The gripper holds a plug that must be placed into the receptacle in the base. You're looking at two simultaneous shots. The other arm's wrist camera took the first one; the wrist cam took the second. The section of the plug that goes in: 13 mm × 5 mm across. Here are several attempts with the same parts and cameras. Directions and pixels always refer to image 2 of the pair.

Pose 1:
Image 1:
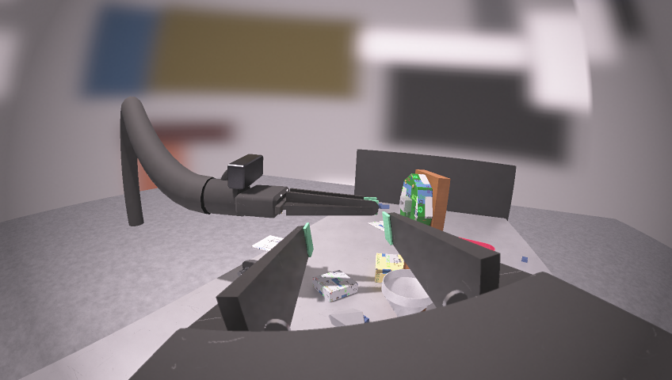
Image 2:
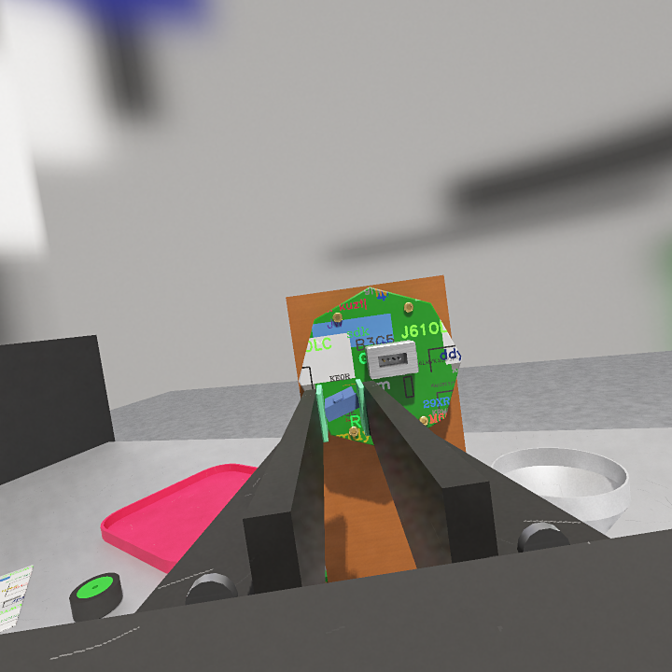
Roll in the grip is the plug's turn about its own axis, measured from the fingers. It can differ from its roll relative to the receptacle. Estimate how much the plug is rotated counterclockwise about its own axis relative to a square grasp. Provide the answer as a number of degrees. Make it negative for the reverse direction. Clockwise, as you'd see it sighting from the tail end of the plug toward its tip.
17

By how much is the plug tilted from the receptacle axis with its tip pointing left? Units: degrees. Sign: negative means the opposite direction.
0
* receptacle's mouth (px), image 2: (393, 360)
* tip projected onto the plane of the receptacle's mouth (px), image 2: (339, 393)

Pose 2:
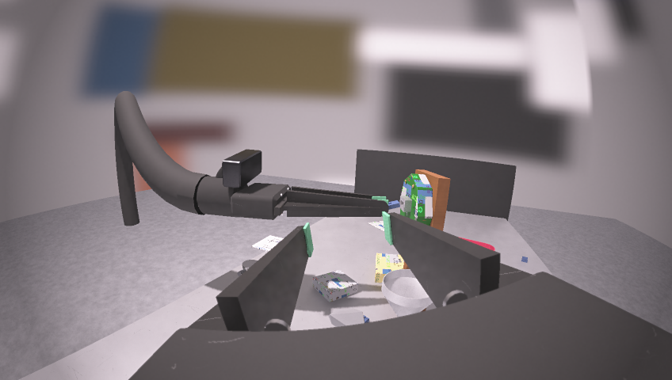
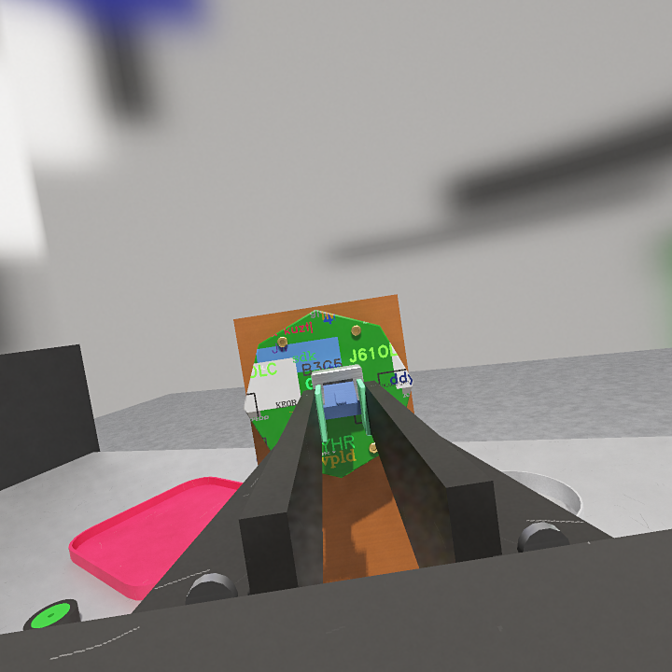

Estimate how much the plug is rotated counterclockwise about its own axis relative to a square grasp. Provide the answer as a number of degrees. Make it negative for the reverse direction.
0

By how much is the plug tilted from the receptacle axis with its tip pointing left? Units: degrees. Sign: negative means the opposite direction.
2
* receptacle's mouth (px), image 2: (338, 386)
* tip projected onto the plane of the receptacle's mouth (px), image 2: (338, 386)

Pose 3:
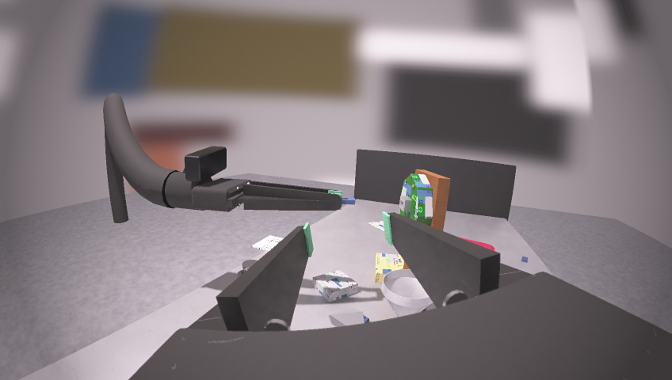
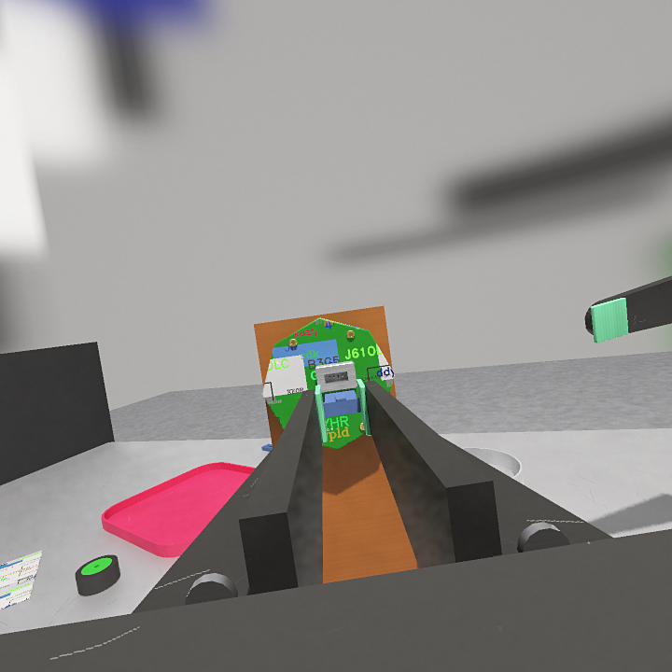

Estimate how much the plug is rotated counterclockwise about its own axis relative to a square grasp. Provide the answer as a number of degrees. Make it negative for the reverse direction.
0

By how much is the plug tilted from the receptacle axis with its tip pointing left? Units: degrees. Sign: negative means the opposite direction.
0
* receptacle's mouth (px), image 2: (336, 377)
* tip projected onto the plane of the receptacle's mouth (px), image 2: (336, 377)

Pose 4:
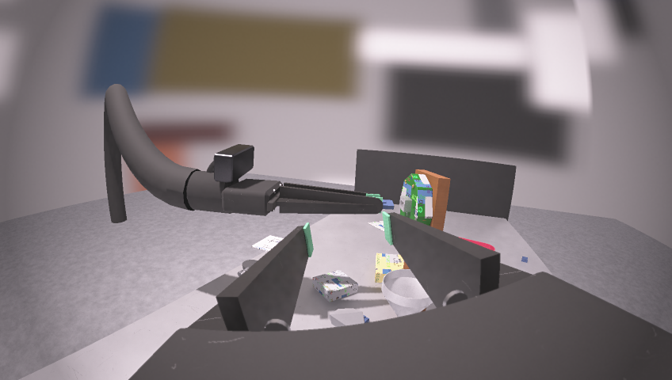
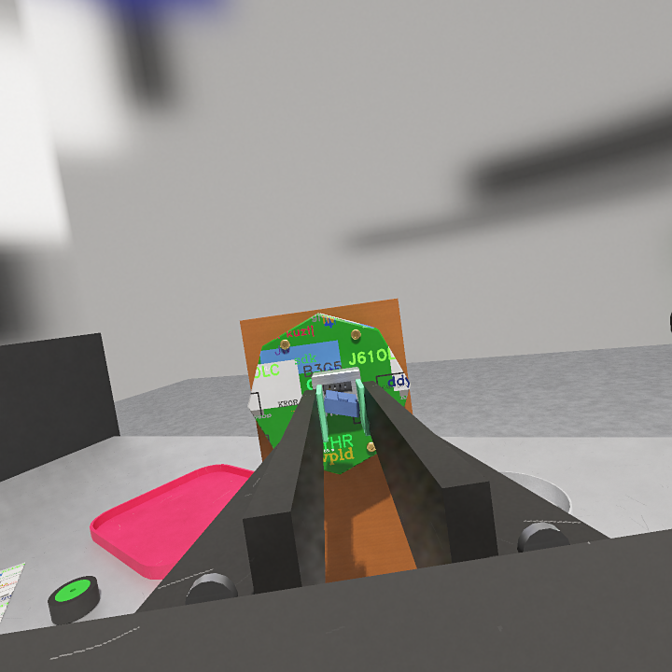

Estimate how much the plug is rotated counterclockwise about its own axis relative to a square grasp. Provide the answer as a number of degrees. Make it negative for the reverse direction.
-17

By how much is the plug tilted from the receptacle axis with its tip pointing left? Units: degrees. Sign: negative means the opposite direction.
2
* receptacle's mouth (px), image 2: (337, 388)
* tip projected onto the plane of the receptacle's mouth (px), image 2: (339, 392)

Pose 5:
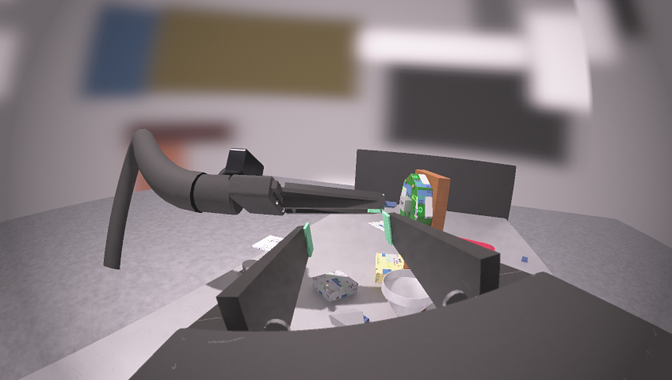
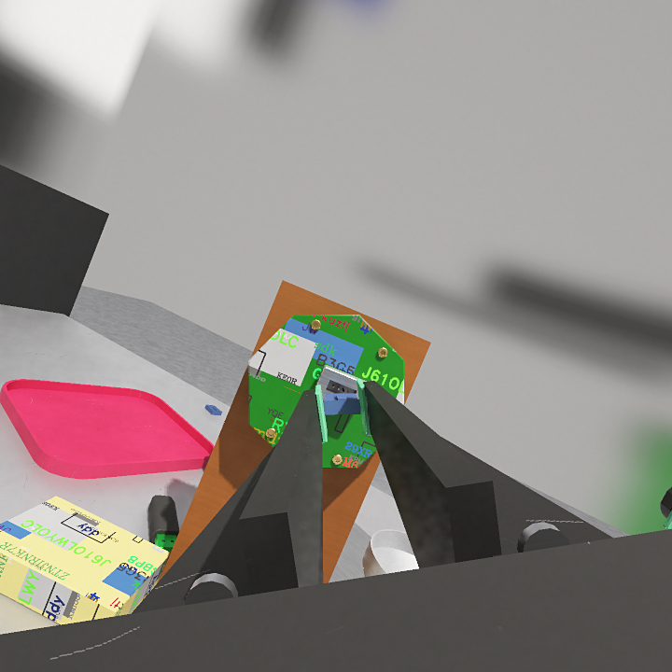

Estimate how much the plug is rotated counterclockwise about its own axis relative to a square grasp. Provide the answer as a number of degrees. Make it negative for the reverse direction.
-8

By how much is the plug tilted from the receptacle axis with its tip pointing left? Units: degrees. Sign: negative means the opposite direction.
0
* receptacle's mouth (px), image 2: (341, 390)
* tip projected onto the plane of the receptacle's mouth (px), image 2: (339, 395)
